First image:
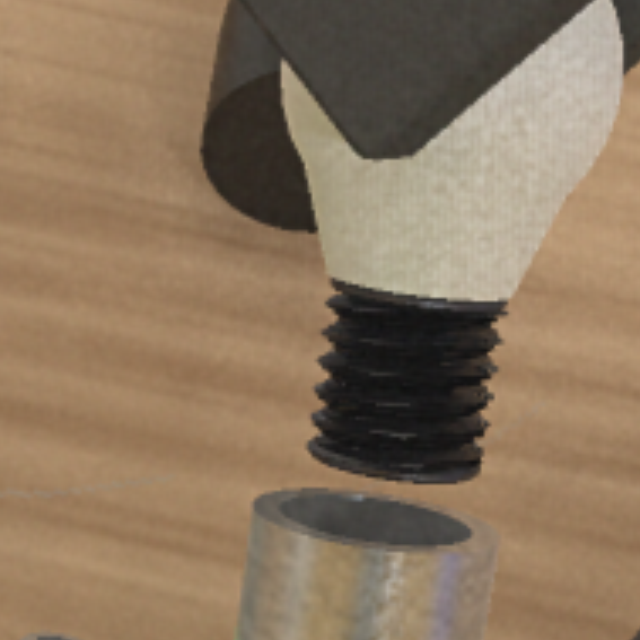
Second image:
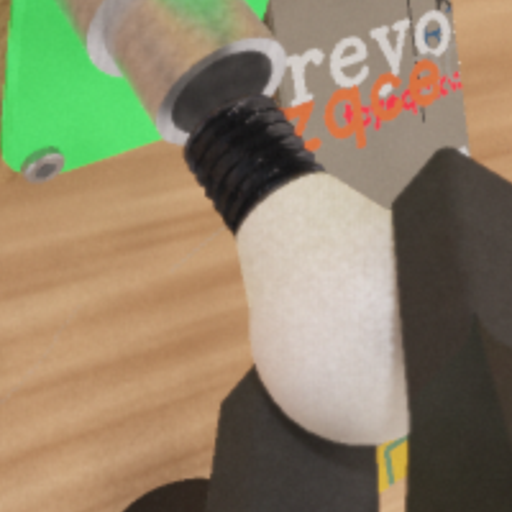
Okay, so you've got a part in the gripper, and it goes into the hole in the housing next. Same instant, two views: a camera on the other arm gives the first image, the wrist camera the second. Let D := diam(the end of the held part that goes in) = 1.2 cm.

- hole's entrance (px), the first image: (375, 519)
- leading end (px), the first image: (392, 463)
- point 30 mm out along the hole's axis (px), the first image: (443, 53)
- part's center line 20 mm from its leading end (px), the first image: (437, 159)
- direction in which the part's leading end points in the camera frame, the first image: [-0.11, 0.96, 0.27]
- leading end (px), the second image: (228, 129)
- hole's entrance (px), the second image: (223, 92)
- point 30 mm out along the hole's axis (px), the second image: (381, 316)
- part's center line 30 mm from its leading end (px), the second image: (389, 362)
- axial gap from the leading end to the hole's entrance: 3.4 mm
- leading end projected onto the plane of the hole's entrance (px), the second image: (213, 106)
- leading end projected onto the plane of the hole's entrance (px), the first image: (385, 513)
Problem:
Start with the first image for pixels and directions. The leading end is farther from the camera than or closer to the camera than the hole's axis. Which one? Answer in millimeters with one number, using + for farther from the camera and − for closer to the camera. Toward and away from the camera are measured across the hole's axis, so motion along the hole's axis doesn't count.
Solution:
+2.1
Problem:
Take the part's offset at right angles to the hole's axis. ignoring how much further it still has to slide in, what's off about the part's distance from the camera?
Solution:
it's too far
